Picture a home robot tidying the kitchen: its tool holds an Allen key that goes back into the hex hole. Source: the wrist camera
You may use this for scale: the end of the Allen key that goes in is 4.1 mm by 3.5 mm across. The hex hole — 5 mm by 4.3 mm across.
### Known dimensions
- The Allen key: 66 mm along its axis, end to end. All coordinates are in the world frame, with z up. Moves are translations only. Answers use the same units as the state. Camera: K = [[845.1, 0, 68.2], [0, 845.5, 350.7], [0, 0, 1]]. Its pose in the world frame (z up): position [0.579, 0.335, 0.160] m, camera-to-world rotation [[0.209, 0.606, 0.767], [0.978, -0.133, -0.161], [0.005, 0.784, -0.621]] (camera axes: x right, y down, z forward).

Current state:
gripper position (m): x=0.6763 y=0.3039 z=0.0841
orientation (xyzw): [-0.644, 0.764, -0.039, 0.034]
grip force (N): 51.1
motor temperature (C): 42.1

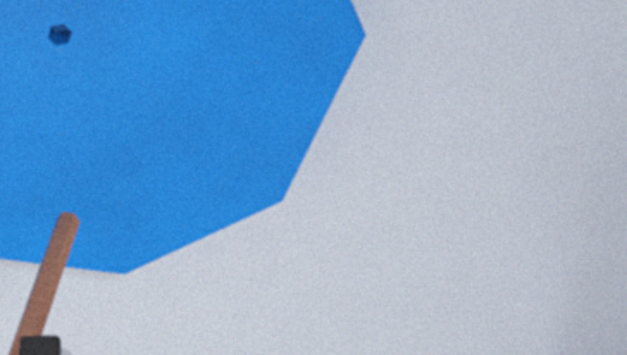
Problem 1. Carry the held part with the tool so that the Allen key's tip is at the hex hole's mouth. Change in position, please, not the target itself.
x=-0.0071 y=-0.0001 z=-0.0451
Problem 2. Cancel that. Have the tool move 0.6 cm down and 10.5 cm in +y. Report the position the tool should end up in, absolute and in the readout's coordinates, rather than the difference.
x=0.6763 y=0.4089 z=0.0781
